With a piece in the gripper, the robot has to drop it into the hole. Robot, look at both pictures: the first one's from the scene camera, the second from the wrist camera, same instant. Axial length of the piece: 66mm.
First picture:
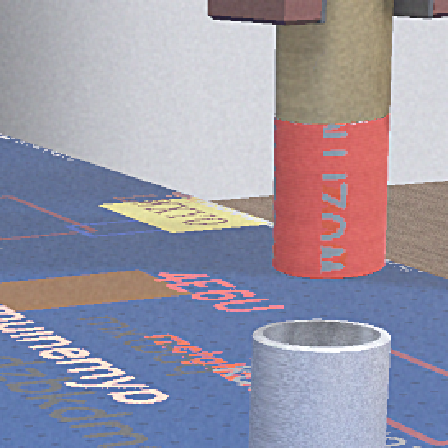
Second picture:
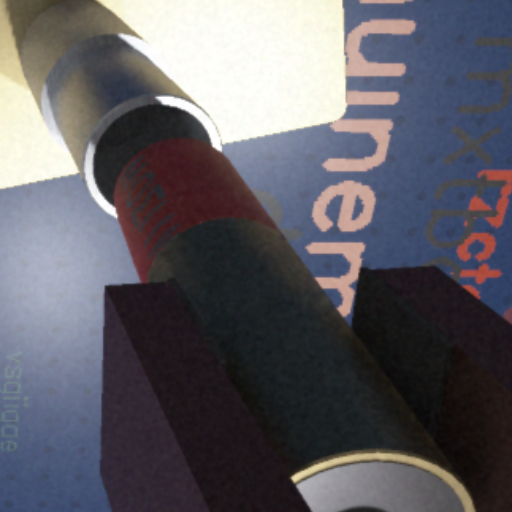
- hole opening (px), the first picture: [321, 333]
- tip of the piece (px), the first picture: [328, 266]
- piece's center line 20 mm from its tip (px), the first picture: [331, 148]
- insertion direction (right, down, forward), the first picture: [0.04, 0.95, 0.30]
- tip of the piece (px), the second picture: [175, 194]
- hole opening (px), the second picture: [152, 162]
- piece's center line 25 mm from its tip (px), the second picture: [220, 280]
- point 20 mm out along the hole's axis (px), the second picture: [189, 212]
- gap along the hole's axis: 11.7 mm
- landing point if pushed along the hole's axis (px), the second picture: [154, 166]
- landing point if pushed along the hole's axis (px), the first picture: [325, 334]
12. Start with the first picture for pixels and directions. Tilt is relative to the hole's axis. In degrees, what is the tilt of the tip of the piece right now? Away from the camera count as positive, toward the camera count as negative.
+4°
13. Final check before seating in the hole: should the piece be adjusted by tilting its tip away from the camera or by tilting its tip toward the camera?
It should be adjusted by tilting its tip 4° toward the camera.
